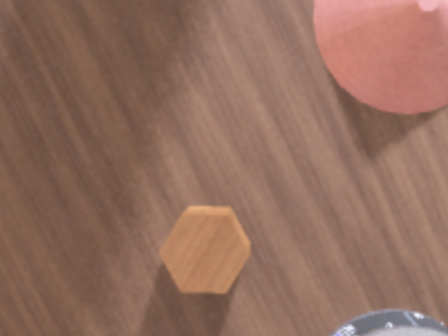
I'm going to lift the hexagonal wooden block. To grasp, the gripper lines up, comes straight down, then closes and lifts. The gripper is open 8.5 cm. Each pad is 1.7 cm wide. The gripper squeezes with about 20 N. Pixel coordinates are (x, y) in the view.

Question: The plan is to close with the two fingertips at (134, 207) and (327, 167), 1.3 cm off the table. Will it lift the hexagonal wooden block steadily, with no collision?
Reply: No.
